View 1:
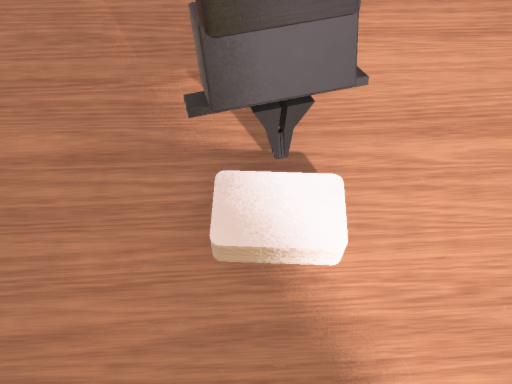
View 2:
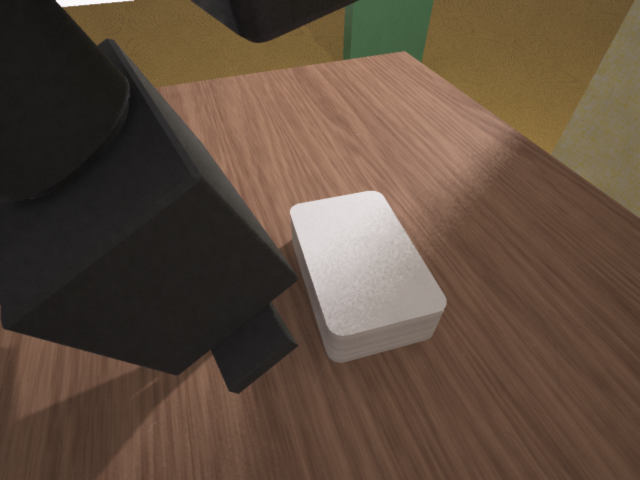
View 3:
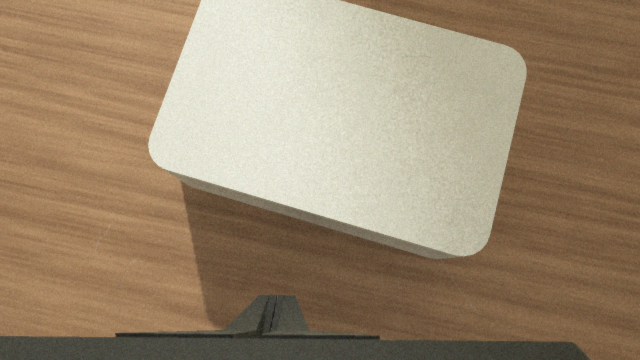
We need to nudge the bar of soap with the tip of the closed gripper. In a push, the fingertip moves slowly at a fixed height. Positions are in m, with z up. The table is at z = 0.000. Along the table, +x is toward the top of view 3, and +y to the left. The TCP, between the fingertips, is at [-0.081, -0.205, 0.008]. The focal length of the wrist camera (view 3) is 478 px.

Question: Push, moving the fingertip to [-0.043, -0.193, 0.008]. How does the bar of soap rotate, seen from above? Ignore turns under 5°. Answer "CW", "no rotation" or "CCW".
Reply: CW

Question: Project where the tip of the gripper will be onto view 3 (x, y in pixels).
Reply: [233, 149]

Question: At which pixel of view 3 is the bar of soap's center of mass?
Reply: [338, 121]

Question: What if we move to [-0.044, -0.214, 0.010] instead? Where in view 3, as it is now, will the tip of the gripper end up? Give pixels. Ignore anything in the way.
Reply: [315, 154]
